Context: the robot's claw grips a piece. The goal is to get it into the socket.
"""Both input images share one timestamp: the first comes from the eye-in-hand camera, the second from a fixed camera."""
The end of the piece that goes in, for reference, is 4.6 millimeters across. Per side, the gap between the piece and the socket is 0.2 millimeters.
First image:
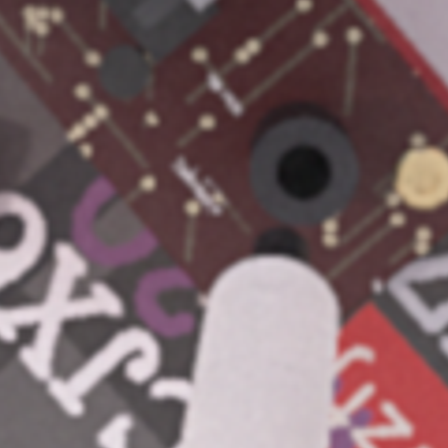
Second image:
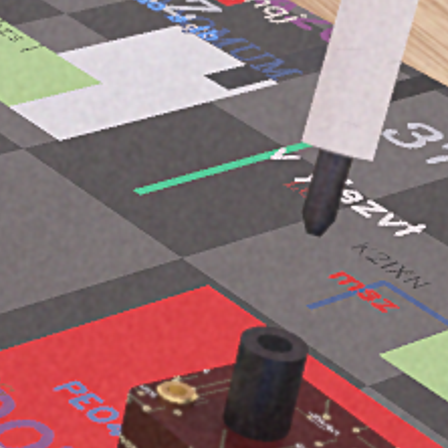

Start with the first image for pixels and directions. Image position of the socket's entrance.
(303, 172)

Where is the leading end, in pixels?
(283, 236)

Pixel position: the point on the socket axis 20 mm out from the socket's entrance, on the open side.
(311, 212)

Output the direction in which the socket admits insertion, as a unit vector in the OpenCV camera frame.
[0.03, -0.01, 1.00]

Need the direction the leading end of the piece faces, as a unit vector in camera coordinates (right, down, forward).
[0.11, -0.33, 0.94]

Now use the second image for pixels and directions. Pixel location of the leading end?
(313, 234)

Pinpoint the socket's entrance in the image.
(274, 343)

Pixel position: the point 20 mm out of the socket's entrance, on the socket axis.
(305, 212)

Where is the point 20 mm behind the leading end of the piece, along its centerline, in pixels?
(354, 90)

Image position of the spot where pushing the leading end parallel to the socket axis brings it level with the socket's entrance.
(289, 336)

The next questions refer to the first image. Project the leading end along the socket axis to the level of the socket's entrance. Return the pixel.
(280, 202)

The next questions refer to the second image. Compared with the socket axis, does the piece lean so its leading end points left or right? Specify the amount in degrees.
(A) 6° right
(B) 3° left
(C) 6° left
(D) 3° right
B

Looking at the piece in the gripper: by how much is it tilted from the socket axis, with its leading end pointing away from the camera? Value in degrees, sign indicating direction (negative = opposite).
-19

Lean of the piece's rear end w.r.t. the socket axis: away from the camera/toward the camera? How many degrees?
Away, 19°

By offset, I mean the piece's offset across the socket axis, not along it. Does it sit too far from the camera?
Yes.

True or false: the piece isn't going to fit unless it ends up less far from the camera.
True

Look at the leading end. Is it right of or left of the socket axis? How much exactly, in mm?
Right, 1.7 mm

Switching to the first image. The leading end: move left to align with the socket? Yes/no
No

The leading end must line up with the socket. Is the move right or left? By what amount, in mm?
Right, 2.1 mm
